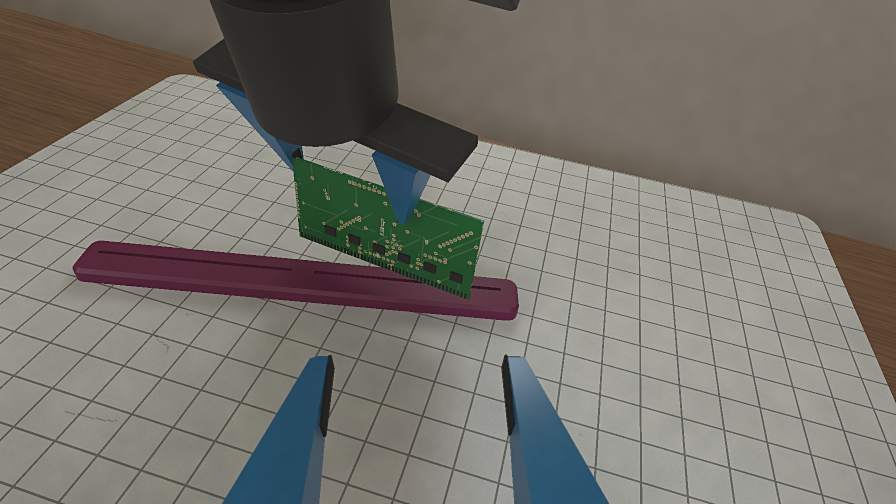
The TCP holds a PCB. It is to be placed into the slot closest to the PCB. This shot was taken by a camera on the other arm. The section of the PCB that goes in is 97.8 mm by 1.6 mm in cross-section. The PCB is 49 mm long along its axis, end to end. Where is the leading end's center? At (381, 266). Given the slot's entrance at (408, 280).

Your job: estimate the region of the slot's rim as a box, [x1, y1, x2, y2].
[318, 270, 496, 290]

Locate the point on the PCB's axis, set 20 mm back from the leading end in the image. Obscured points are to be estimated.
(382, 236)

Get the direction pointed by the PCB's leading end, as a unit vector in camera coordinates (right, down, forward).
[-0.10, 0.75, 0.65]

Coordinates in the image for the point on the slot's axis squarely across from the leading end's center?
(409, 269)

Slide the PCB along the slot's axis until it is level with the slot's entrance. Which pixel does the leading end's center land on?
(381, 277)

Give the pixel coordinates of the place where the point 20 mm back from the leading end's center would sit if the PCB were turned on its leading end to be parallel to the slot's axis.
(382, 236)

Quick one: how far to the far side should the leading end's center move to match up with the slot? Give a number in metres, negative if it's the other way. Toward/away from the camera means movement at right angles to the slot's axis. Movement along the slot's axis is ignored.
-0.0011

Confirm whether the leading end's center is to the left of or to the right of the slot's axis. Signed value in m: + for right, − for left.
-0.0143

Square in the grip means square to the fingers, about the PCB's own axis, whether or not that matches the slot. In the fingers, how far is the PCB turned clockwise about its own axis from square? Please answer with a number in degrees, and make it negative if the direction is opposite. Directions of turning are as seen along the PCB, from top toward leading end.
-7

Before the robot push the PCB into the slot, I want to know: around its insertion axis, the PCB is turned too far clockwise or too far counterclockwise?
Too far clockwise

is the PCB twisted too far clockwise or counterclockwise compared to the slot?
clockwise

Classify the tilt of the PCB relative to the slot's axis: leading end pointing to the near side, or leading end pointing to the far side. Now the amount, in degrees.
0°
